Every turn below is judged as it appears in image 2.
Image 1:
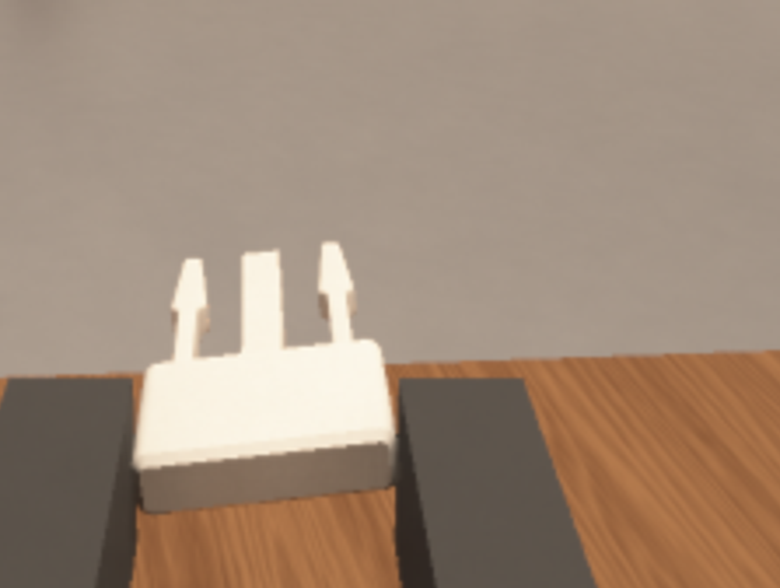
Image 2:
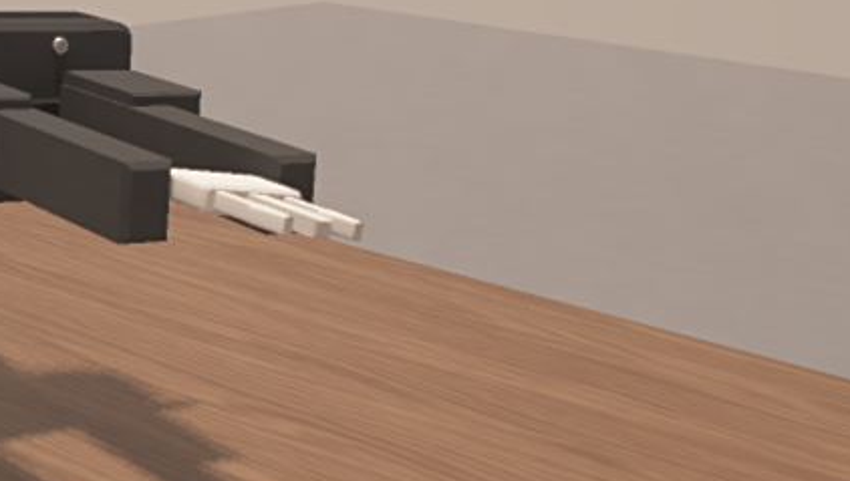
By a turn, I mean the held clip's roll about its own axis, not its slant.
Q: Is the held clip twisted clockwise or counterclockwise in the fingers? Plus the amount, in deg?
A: Clockwise, 7 degrees

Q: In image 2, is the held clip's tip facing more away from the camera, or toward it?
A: Toward

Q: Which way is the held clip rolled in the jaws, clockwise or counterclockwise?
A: Clockwise
